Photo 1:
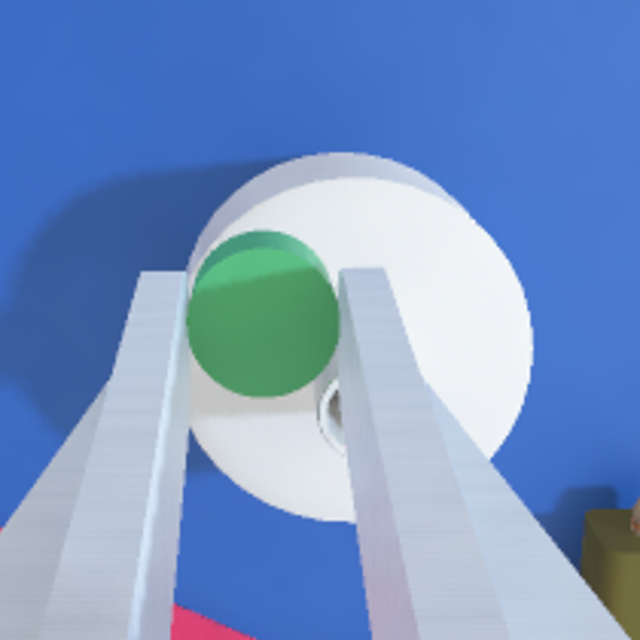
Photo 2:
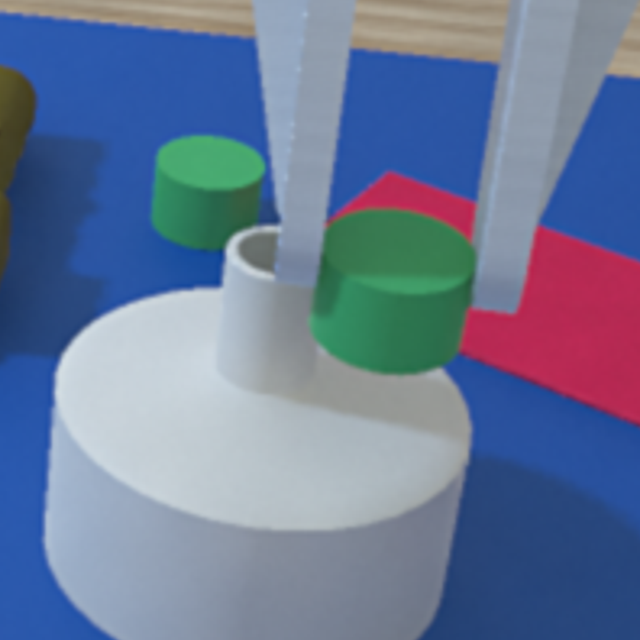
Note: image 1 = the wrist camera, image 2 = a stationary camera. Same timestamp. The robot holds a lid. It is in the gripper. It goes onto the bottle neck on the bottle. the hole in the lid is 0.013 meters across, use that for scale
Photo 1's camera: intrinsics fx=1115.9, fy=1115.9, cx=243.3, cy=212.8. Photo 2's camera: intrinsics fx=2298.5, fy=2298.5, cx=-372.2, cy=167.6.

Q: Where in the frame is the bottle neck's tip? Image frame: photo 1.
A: (367, 414)

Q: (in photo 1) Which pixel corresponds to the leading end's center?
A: (262, 299)

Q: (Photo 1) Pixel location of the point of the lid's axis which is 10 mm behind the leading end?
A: (263, 320)

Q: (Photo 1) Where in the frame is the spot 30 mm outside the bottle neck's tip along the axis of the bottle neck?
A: (398, 531)

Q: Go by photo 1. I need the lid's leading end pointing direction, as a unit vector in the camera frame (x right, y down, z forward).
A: [0.01, -0.16, 0.99]

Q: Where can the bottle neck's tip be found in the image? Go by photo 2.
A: (279, 252)

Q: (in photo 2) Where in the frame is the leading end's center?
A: (384, 332)

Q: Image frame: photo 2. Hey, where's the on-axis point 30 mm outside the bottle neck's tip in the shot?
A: (308, 35)

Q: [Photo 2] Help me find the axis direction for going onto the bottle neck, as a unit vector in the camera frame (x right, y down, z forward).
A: [0.03, 0.86, 0.51]

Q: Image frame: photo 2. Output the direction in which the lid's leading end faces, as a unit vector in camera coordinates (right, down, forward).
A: [0.04, 0.84, 0.54]

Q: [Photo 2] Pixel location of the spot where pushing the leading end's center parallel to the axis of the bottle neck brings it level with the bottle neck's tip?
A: (383, 335)

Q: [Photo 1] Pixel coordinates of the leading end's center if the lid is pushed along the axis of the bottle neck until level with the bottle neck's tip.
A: (262, 297)

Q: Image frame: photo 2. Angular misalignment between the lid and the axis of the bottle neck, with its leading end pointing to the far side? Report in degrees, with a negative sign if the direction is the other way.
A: 2

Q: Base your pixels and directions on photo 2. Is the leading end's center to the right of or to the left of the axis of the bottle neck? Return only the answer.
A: right

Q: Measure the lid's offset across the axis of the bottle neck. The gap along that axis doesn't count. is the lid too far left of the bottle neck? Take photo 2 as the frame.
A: no

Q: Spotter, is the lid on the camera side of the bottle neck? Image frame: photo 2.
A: Yes

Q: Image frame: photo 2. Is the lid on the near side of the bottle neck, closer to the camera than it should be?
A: Yes
